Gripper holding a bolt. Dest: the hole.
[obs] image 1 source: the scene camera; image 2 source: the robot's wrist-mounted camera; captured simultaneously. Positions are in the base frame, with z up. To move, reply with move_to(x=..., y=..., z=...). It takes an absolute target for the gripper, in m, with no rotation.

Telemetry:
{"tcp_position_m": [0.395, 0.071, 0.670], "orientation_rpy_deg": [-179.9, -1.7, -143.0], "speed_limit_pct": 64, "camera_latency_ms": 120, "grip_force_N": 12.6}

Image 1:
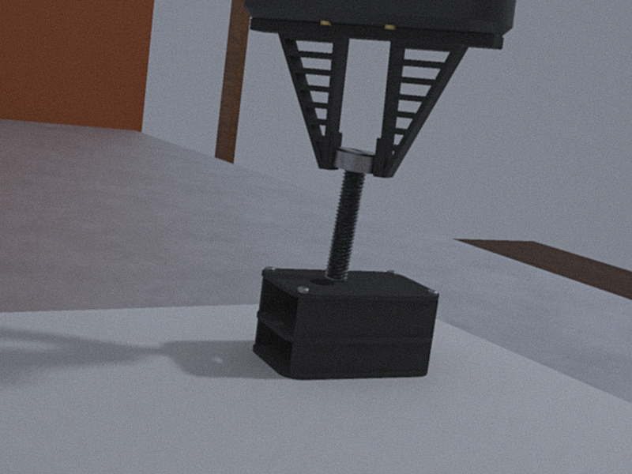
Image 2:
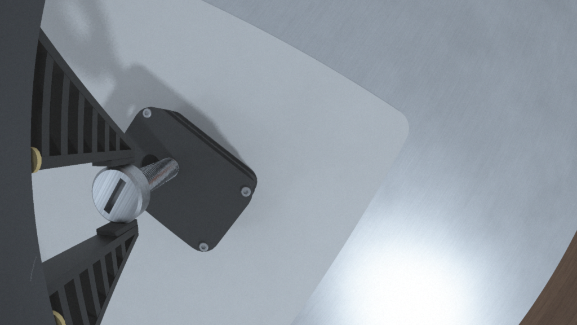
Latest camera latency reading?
120 ms

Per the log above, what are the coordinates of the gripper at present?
[0.395, 0.071, 0.670]
